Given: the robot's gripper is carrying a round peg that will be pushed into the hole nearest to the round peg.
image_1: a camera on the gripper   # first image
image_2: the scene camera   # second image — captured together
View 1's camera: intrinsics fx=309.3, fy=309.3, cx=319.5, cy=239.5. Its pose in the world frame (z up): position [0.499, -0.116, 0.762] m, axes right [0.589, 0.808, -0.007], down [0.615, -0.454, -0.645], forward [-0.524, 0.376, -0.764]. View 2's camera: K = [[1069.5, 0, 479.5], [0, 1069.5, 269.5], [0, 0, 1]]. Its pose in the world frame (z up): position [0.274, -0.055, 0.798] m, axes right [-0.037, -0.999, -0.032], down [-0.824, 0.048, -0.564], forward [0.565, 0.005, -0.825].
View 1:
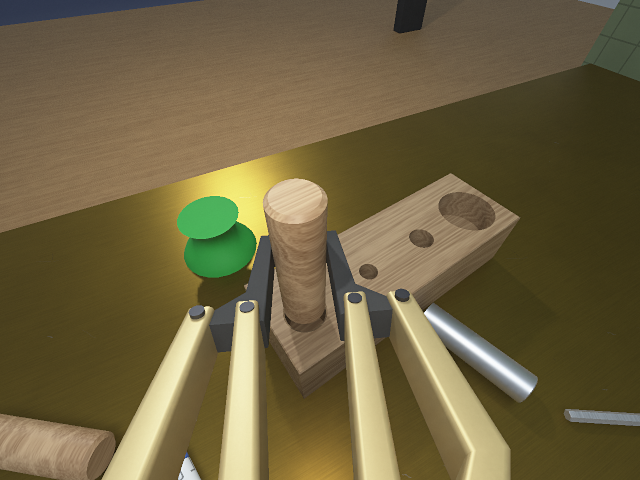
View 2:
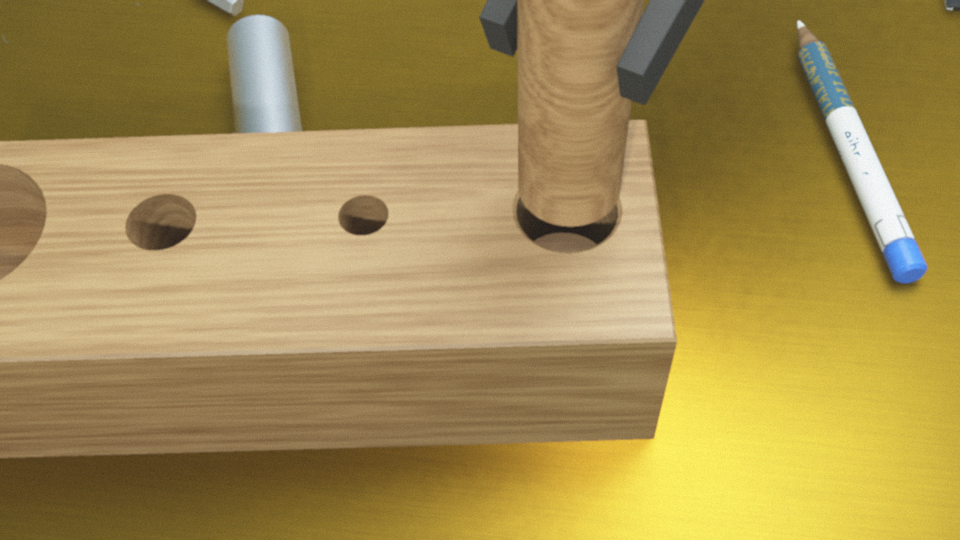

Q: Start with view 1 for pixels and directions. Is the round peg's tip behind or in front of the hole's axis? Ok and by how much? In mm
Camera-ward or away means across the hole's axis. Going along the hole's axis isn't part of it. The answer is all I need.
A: 0.1 mm in front
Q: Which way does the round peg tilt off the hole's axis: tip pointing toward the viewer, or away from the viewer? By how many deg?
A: 1 degree away
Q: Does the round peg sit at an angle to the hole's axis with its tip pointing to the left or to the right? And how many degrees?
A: 0 degrees
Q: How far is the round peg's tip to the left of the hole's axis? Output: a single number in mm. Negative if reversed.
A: 0.1
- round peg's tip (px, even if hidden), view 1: (304, 305)
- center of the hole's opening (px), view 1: (305, 311)
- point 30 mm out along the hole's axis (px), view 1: (302, 283)
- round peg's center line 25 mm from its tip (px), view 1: (302, 282)
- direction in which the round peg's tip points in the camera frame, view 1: [0.00, 0.64, 0.77]
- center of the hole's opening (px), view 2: (567, 208)
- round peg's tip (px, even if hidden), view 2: (568, 191)
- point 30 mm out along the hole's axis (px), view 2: (572, 121)
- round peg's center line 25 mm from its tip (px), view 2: (573, 115)
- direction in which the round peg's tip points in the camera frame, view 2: [0.03, 0.57, 0.82]
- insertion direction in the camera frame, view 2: [0.03, 0.56, 0.83]
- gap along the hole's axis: 6.5 mm
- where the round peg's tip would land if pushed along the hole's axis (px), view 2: (567, 208)
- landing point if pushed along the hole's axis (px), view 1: (305, 311)
